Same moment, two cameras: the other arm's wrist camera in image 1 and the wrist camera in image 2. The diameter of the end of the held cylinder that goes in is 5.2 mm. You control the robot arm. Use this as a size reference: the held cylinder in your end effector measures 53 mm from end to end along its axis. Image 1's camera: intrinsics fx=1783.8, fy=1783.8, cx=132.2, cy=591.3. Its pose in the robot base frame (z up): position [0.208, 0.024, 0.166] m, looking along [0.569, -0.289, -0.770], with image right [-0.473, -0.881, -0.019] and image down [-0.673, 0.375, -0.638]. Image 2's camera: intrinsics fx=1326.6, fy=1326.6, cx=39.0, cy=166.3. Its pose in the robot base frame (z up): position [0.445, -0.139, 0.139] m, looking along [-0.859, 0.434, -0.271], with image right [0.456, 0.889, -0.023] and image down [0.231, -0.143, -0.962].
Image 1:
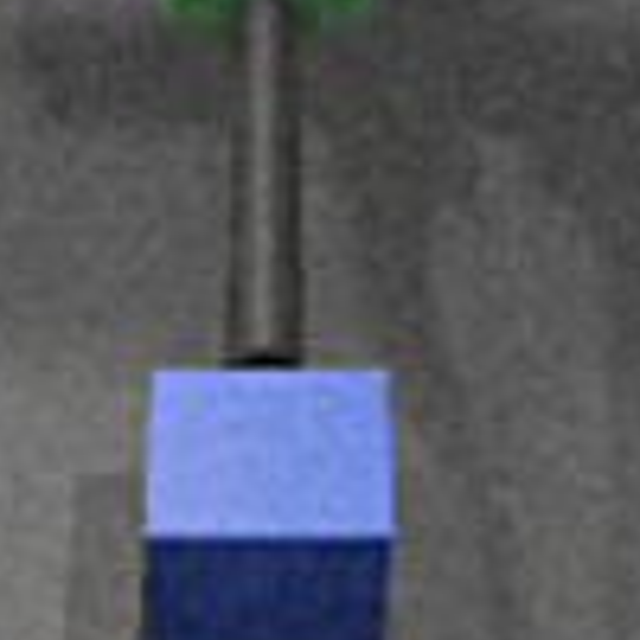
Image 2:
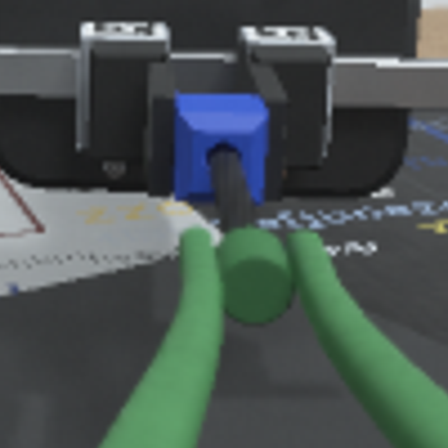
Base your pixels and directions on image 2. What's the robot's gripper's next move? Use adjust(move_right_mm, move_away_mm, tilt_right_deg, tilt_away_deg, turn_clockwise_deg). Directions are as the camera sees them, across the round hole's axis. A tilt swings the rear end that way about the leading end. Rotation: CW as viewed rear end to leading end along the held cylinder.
adjust(0.0, 0.1, 0, 0, 0)
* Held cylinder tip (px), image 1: (265, 378)
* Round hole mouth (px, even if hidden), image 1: (264, 424)
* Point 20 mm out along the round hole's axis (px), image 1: (265, 229)
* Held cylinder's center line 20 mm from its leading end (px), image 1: (265, 191)
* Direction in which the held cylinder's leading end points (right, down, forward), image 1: [-0.05, 0.77, -0.64]
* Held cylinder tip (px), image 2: (224, 166)
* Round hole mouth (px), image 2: (223, 160)
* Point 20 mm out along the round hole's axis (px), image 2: (232, 197)
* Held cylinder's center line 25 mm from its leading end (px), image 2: (237, 216)
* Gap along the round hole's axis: 4 mm
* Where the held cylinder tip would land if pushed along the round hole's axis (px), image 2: (222, 159)
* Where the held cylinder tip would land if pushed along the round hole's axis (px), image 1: (265, 422)
